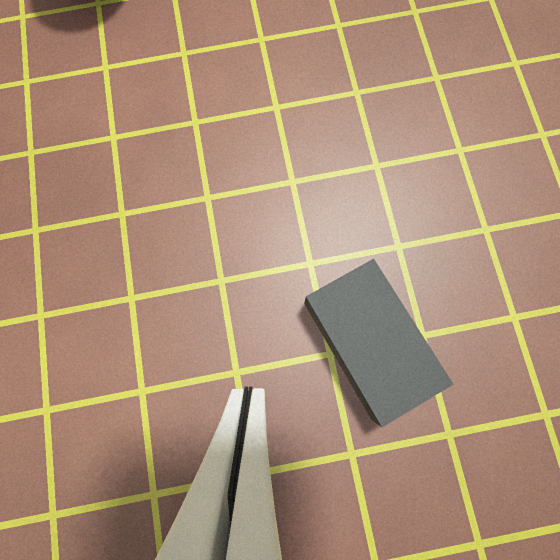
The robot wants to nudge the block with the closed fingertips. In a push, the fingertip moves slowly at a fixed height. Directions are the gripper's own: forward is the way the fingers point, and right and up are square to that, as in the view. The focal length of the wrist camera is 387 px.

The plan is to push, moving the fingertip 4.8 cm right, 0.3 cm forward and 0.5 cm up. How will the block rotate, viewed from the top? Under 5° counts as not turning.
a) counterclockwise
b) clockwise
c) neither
a
